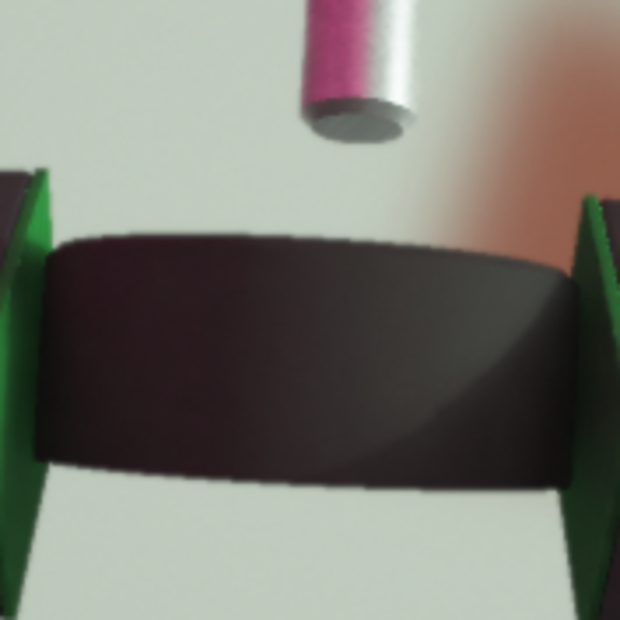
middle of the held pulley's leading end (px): [313, 265]
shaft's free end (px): [357, 129]
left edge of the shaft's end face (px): [311, 127]
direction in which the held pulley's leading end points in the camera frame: [0.05, -0.99, 0.12]
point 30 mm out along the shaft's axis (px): [341, 559]
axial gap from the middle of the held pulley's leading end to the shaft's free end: 9.3 mm
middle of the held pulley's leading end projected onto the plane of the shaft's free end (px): [319, 140]
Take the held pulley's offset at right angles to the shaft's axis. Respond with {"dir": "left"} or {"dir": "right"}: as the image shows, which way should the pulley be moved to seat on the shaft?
{"dir": "right"}
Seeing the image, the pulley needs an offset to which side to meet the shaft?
The right
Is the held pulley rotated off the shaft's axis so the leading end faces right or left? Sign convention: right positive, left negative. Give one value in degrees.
1
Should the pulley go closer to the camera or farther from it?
Closer
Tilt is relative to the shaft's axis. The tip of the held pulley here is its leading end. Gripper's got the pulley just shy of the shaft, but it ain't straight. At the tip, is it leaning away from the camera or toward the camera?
Toward
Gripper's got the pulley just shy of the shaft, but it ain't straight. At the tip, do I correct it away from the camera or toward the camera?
Away
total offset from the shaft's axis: 3.8 mm
